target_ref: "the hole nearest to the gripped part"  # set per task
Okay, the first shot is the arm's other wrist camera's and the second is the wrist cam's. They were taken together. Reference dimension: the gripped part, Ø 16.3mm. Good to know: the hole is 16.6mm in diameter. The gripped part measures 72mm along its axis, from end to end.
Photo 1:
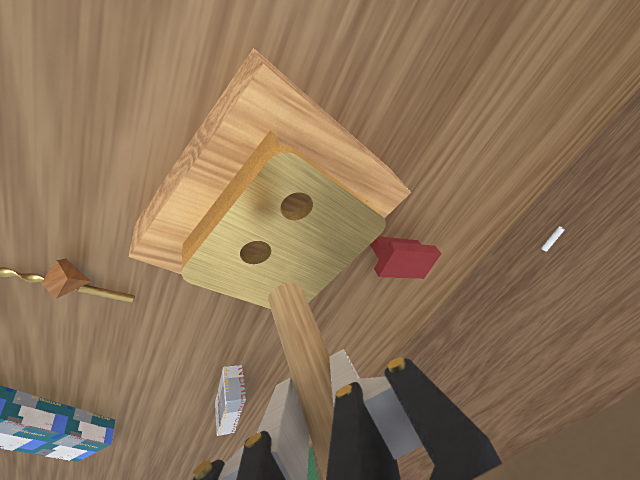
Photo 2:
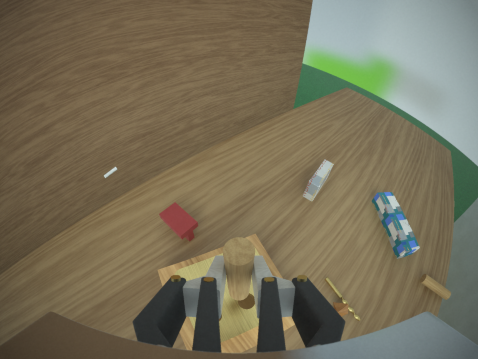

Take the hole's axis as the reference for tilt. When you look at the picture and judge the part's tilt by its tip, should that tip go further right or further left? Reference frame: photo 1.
The tip should go further right.

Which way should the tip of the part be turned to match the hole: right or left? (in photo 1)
Right

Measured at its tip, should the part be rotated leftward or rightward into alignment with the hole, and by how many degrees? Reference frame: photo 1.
Rightward, 3.6°

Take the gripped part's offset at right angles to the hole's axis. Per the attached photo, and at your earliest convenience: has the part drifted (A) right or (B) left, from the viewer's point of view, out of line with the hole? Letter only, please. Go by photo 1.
A

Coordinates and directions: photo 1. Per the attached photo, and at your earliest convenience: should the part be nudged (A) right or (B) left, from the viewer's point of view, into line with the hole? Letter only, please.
B

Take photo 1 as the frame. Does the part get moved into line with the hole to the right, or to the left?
left
